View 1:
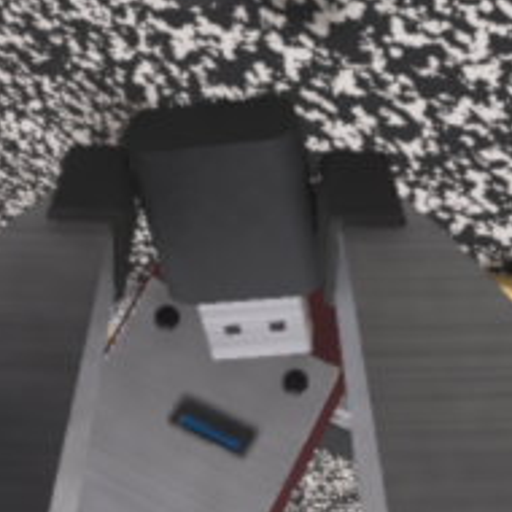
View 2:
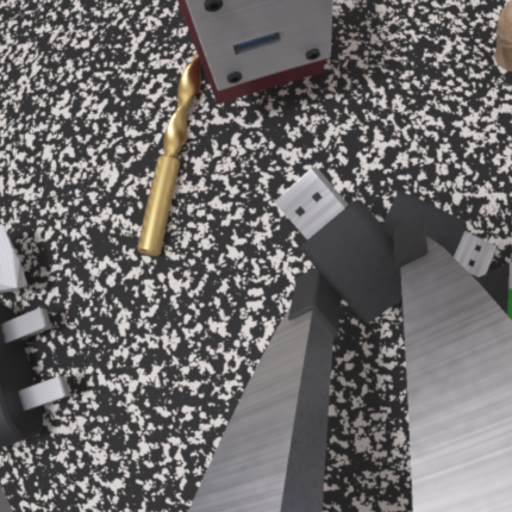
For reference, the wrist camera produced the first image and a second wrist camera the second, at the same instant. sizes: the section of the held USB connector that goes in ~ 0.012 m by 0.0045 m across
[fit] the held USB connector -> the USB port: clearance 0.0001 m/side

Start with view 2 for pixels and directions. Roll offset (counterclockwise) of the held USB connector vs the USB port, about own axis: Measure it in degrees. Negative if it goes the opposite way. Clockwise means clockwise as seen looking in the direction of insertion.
25

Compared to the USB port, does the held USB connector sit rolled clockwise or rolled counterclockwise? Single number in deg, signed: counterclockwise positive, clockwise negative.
25

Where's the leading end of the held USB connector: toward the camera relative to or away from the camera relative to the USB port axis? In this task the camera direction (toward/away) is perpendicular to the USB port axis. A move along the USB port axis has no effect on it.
Away

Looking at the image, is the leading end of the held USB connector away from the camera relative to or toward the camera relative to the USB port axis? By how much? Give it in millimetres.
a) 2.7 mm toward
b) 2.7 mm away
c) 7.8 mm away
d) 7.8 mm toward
b

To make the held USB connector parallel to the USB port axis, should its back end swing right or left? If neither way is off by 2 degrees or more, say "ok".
Left

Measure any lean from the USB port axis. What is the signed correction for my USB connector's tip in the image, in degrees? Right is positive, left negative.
22°

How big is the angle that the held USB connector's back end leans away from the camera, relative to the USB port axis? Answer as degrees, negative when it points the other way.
14

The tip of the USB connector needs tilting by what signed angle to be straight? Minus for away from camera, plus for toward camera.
-14°
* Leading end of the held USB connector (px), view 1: [262, 342]
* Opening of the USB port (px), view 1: [213, 426]
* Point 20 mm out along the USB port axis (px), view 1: [225, 393]
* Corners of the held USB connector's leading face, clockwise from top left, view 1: [215, 332], [311, 324], [311, 353], [213, 360]
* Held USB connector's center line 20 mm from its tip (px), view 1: [235, 231]
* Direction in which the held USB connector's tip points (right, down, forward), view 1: [0.19, 0.81, 0.55]
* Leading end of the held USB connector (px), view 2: [295, 183]
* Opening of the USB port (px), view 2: [257, 43]
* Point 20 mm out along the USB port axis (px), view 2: [279, 108]
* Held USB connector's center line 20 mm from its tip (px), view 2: [350, 249]
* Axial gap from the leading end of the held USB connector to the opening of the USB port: 38.5 mm
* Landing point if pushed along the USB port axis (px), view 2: [251, 51]
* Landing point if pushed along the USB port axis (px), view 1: [233, 416]

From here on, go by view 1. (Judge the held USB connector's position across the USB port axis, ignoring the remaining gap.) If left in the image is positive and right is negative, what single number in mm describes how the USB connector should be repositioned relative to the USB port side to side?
+3.0 mm

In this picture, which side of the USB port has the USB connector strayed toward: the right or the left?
It has strayed toward the right.
